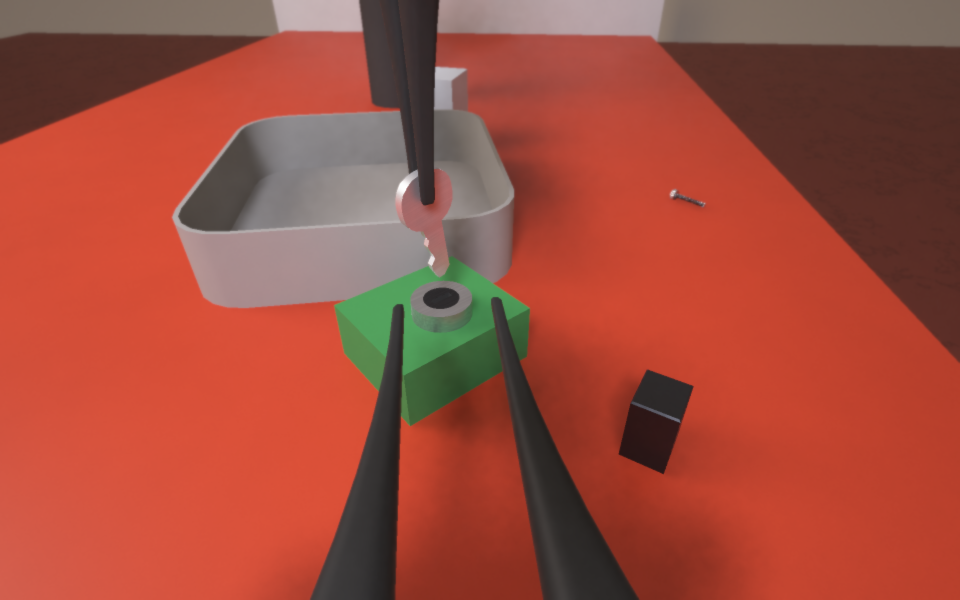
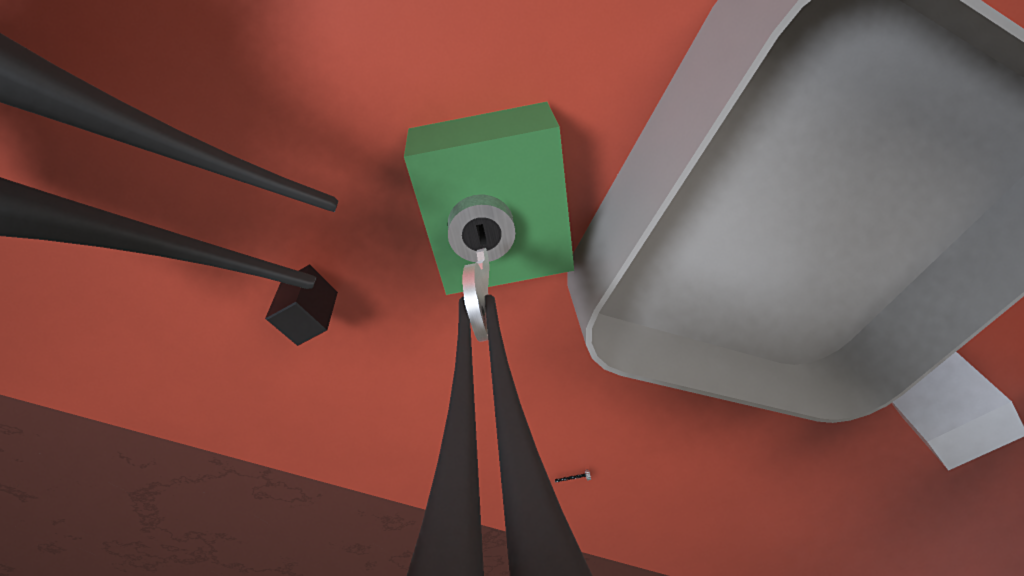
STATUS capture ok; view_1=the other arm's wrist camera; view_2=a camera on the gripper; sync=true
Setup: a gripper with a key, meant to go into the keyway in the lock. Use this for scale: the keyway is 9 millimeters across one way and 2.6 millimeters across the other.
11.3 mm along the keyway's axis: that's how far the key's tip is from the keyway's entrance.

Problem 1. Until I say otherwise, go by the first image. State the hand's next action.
Tilt the key's rear end 6° to the right and 9° away from the viewer, pivoting on its leading end. Twist it 3° clockwise, as seen from its rear end. Then guide it straight in.

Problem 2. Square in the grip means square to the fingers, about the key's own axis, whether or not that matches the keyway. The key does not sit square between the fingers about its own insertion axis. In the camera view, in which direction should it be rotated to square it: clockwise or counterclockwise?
Clockwise

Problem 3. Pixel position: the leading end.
(440, 274)

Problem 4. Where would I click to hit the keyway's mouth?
(441, 298)

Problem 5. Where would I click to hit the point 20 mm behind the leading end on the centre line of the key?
(431, 233)

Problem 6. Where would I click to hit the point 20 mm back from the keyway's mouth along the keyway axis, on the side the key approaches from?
(438, 255)

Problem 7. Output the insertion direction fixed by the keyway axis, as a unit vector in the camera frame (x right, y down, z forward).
[0.00, 0.82, 0.58]

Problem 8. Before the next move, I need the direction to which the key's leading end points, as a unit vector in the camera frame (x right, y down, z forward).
[0.09, 0.71, 0.70]

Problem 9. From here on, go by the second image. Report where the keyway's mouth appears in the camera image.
(481, 234)

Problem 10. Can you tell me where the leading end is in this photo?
(483, 251)

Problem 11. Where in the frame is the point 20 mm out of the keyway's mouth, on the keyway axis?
(485, 265)

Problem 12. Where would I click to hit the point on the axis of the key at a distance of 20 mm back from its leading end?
(480, 278)

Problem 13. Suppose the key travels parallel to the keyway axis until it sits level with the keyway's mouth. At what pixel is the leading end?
(481, 235)

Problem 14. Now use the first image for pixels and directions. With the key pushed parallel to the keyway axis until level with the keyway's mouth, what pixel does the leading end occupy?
(441, 297)
